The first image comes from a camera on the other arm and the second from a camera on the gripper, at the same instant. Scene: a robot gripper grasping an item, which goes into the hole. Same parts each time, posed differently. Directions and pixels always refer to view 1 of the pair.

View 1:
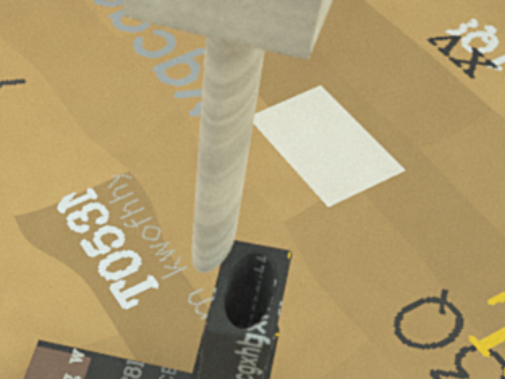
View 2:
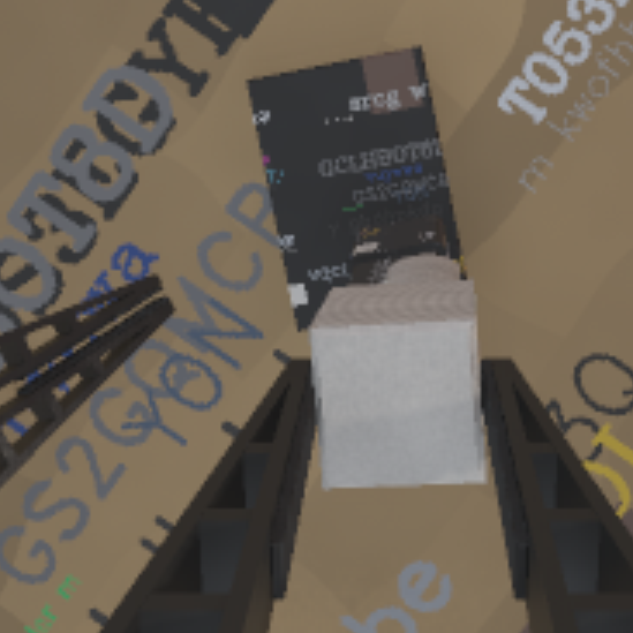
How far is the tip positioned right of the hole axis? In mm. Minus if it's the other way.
-7.9
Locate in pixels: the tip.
x=214, y=239
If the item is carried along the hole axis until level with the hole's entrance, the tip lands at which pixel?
x=213, y=246

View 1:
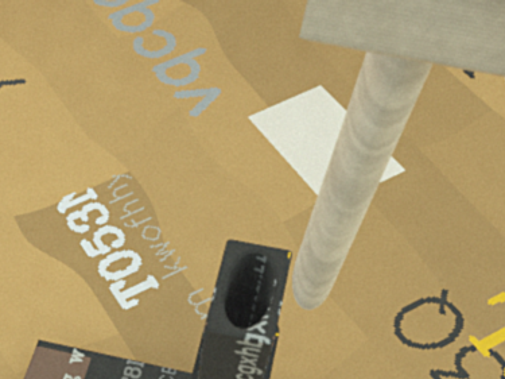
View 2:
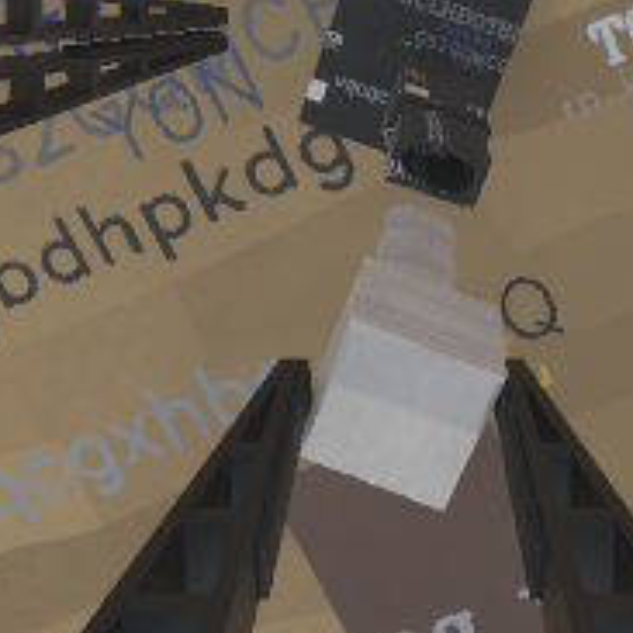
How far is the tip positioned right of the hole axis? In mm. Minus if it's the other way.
10.2
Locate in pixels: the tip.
x=314, y=271
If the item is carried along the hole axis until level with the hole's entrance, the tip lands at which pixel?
x=304, y=300

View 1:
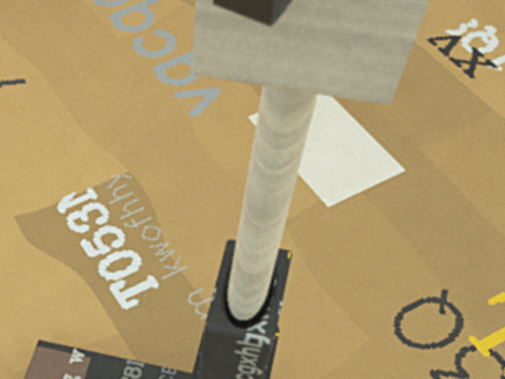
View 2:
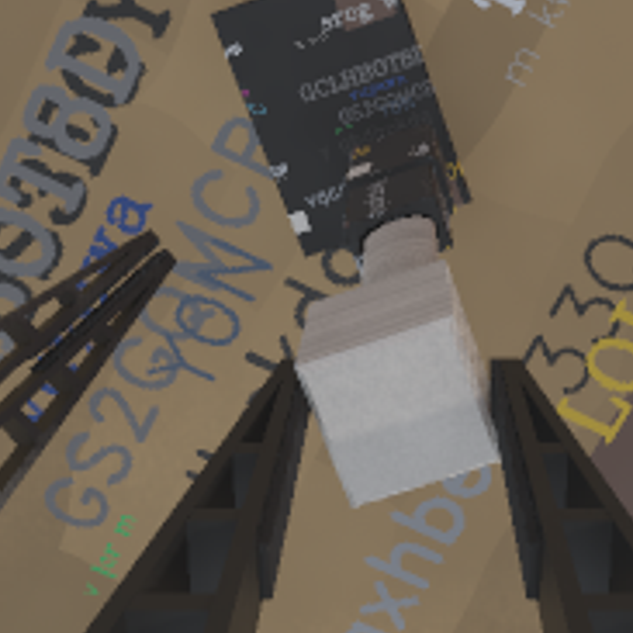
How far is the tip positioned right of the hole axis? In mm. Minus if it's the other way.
-0.3
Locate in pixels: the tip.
x=248, y=284
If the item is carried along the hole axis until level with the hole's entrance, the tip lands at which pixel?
x=248, y=285

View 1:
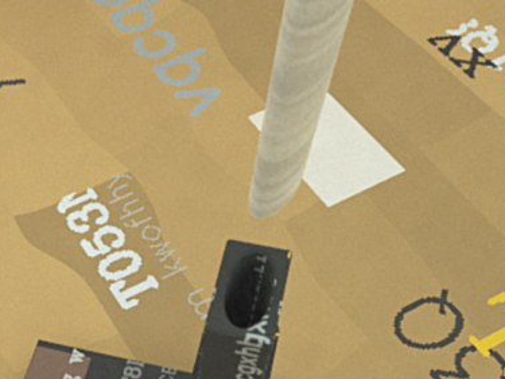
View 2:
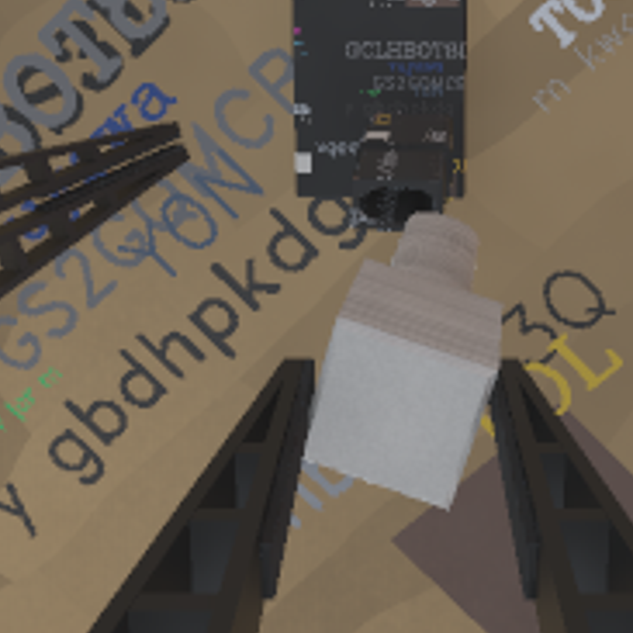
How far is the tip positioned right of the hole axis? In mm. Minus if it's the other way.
0.7
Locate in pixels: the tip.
x=276, y=184
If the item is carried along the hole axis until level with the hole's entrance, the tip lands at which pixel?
x=263, y=242

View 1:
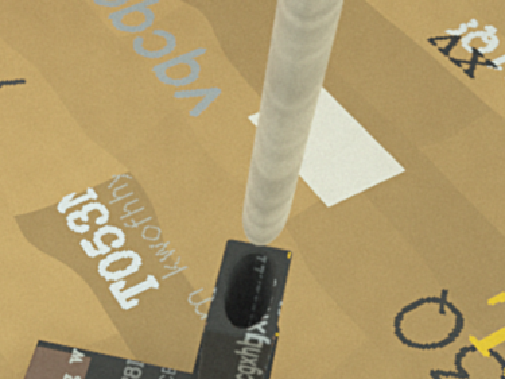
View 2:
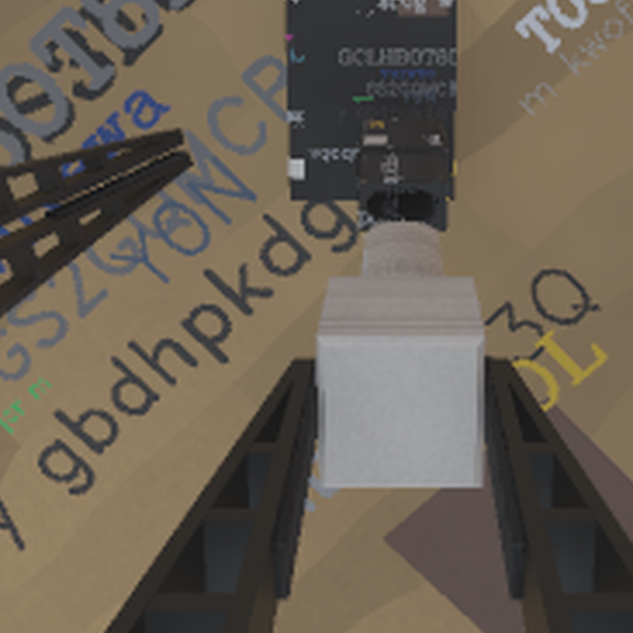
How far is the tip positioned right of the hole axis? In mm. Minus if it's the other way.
0.0
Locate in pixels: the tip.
x=266, y=206
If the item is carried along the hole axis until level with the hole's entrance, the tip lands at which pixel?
x=249, y=288

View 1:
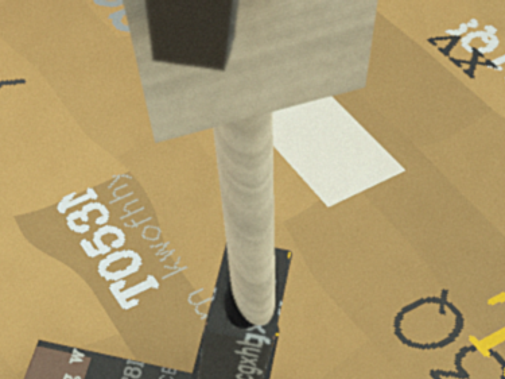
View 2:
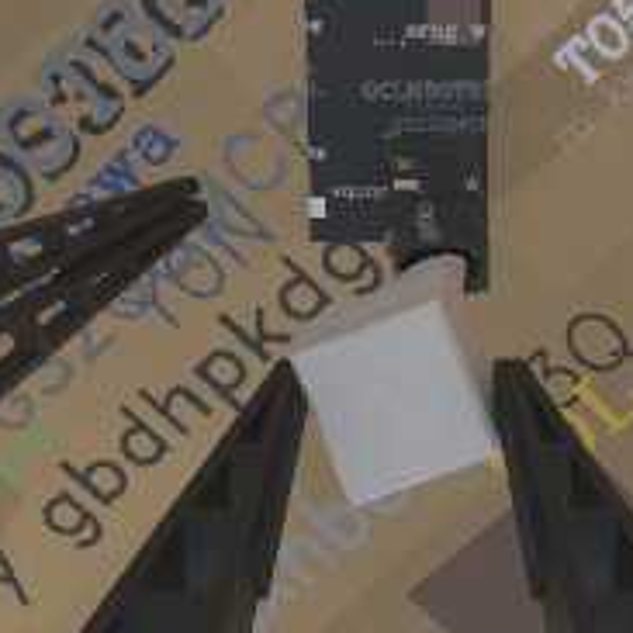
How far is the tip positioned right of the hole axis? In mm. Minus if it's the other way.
0.5
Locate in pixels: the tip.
x=252, y=287
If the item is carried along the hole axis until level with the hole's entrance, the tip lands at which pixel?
x=250, y=297
